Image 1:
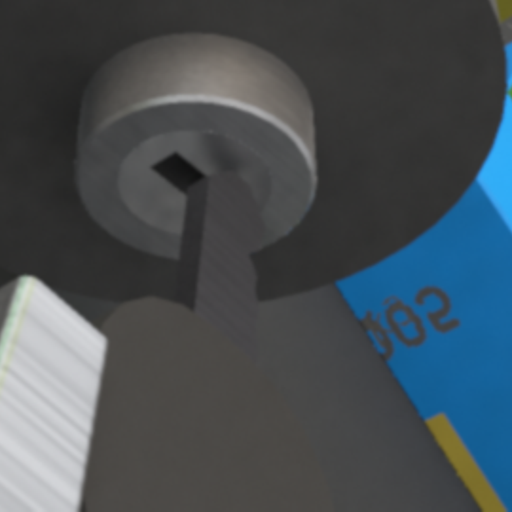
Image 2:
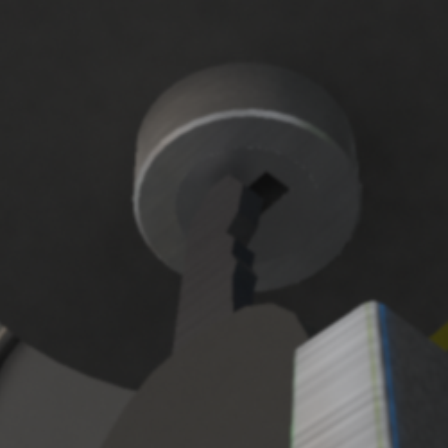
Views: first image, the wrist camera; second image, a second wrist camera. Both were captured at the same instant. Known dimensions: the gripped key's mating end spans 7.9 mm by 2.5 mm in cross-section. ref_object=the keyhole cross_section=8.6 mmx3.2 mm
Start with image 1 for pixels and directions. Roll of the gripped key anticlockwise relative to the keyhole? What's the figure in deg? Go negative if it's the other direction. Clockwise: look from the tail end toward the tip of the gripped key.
0
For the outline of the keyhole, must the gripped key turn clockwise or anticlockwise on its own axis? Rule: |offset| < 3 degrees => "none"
none
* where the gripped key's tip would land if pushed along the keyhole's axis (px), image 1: (230, 174)
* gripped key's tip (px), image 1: (230, 184)
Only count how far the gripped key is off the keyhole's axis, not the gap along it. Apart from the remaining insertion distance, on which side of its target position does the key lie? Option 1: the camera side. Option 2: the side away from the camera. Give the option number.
1
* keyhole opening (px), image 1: (194, 184)
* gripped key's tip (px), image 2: (229, 188)
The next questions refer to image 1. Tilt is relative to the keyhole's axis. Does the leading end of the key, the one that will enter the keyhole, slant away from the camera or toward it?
away
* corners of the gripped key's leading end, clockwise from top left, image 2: (211, 187), (228, 174), (248, 189), (231, 202)
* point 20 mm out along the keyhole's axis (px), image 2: (254, 364)
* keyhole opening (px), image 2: (247, 206)
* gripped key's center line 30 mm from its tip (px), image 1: (203, 476)
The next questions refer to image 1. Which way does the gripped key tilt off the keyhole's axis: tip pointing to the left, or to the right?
right
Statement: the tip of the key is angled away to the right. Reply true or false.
true
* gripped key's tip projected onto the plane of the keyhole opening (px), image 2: (229, 180)
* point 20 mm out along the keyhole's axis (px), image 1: (189, 378)
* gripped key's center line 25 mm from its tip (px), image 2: (208, 409)
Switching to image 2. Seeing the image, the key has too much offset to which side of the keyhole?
The left
